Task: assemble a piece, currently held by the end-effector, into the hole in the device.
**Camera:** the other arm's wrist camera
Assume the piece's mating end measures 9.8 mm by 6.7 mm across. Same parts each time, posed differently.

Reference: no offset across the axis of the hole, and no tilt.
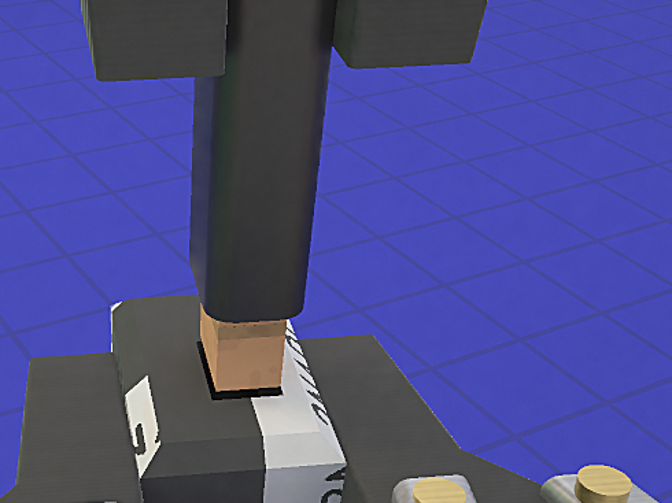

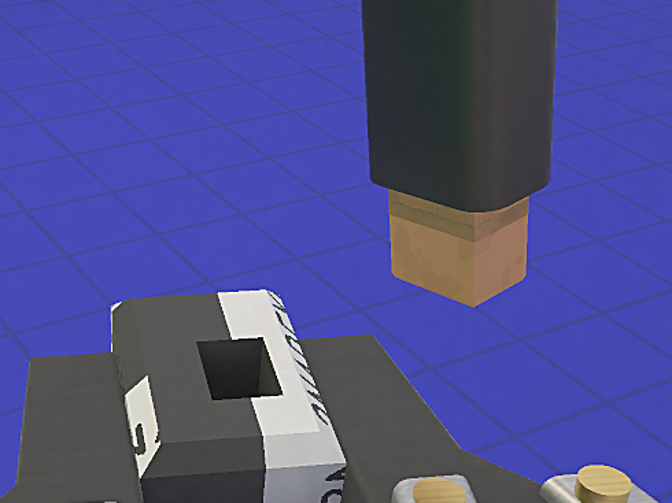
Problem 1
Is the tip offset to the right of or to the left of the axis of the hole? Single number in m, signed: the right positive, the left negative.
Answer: +0.0198
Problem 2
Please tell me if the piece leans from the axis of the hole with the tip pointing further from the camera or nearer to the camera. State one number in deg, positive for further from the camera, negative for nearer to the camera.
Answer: -3

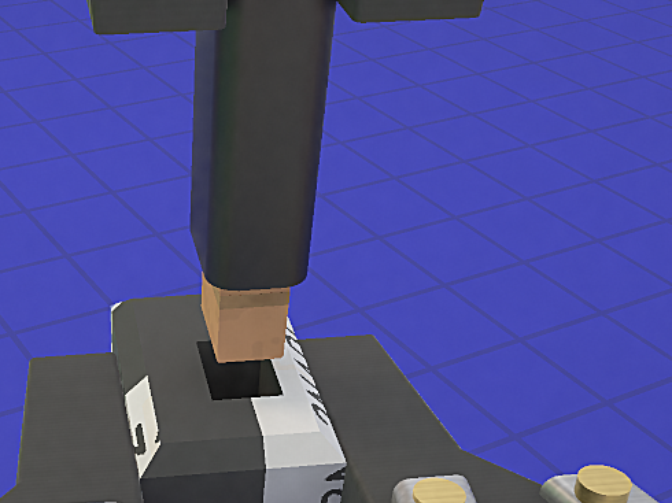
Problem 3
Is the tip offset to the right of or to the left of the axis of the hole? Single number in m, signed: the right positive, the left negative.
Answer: 0.0000
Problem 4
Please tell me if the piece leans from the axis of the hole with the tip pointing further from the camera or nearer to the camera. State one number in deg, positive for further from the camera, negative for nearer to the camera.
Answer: 0

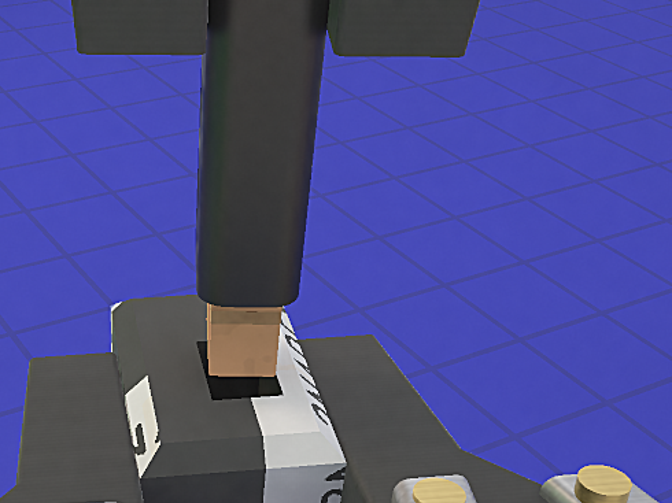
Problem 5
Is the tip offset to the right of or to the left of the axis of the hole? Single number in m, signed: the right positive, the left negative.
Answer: 0.0000
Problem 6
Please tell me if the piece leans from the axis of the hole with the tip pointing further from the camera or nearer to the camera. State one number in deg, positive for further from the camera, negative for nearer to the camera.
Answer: 0

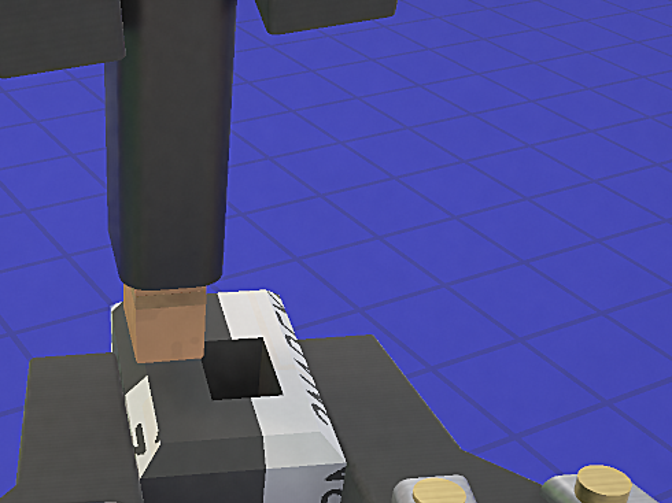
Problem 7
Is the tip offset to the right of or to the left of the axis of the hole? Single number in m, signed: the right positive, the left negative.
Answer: -0.0080
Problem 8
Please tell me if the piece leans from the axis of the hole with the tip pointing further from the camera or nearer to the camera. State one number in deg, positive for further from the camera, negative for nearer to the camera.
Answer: 0
